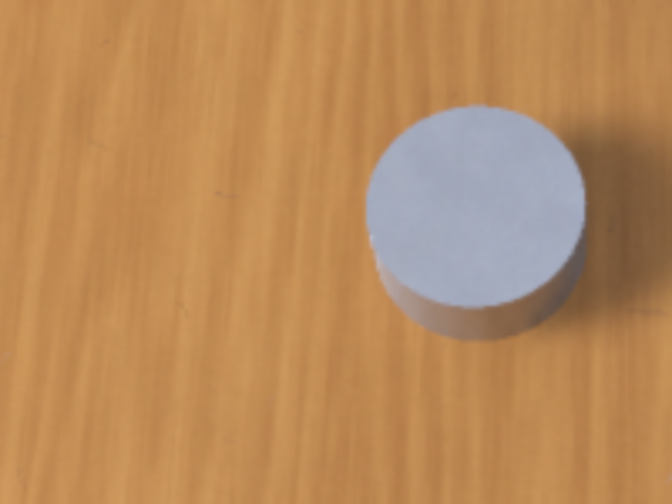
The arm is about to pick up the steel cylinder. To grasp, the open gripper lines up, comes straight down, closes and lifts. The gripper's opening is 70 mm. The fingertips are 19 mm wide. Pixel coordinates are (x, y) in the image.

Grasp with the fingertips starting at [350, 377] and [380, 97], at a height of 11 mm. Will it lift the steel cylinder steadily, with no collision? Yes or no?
No
